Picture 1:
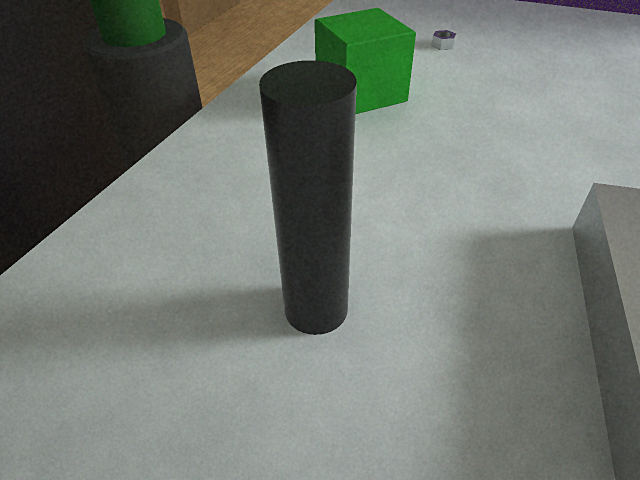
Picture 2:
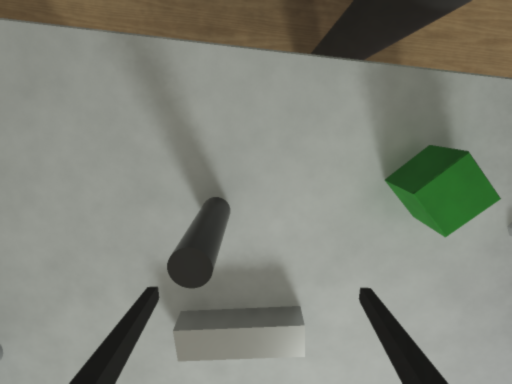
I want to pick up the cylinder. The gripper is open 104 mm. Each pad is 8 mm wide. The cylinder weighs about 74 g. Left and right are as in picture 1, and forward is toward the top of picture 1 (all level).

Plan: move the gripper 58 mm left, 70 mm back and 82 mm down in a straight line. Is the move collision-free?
Yes.
